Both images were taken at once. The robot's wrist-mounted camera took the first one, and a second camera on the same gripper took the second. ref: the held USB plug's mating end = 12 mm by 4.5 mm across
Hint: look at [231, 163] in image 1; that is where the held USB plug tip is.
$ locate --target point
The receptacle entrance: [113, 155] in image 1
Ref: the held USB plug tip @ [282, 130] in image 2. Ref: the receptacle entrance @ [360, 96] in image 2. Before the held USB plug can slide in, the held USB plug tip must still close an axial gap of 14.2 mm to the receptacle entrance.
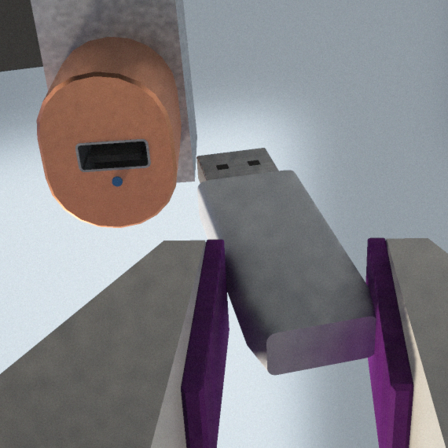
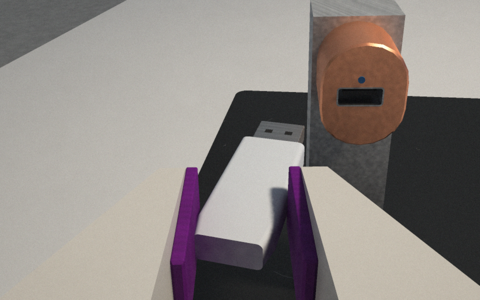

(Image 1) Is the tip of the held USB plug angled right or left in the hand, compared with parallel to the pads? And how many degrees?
Left, 16°
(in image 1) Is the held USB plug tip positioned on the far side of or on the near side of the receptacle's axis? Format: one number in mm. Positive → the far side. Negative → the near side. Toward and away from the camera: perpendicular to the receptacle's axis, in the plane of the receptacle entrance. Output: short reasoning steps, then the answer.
Image 1: tip at [231, 163], receptacle at [113, 155]
Image 2: tip at [282, 130], receptacle at [360, 96]
Let g be the gap along the axis, d the offset away from image 1's camera, and s the offset to the right in image 1
s ≈ 21.0 mm
In image 1 it looks -4.0 mm out along the axis: 0.43 g + 0.89 d - 0.14 s = -4.0
In image 2 it looks 2.5 mm out along the axis: 0.42 g - 0.78 d - 0.47 s = 2.5
Solving: g = 14.4 mm, d = -8.1 mm
=> -8.1
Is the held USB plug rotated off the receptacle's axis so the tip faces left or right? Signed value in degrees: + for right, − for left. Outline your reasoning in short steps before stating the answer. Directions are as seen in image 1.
Tip at [231, 163]
50 mm back along its center line: [317, 335]
If it were straight, that would be at [238, 343]
The difference has a component of 78.1 px right
At about 8.3 px/mm, that's 78.1 / 8.3 = 9.4 mm
Its rear end leans asin(9.4 / 50) = 11° that way, so its tip points left
=> -11
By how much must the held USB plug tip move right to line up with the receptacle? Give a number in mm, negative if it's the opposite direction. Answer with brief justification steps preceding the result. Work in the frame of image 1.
Tip at [231, 163], receptacle at [113, 155]
Gap along the axis ≈ 14.2 mm
Pushed straight in, it lands at [230, 130]
Its miss has a component of 113.4 px right
Scale that way ≈ 5.4 px/mm
Offset = 113.4 / 5.4 = 21.0 mm
=> -21.0
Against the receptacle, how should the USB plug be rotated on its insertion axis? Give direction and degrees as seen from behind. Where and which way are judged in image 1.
Anticlockwise 2°
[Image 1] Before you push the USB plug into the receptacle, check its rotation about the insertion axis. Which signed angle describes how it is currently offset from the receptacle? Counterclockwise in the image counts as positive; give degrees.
-2°
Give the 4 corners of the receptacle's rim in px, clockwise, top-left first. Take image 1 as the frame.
[77, 145], [145, 140], [148, 165], [81, 170]
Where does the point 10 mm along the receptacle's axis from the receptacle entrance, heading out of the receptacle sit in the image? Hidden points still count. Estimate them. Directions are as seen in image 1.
[107, 179]
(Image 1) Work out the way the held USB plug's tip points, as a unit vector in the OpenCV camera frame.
[-0.27, -0.46, 0.84]
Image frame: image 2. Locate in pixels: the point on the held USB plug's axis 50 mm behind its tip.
[230, 245]
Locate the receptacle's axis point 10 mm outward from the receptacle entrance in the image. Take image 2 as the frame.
[364, 111]
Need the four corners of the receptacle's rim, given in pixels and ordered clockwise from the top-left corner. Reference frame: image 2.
[338, 89], [383, 88], [381, 104], [337, 105]
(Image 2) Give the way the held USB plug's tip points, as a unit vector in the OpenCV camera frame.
[0.27, -0.47, 0.84]
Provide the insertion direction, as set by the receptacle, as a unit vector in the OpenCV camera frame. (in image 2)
[0.08, -0.49, 0.87]
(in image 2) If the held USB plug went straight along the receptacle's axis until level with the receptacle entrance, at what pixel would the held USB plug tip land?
[283, 108]
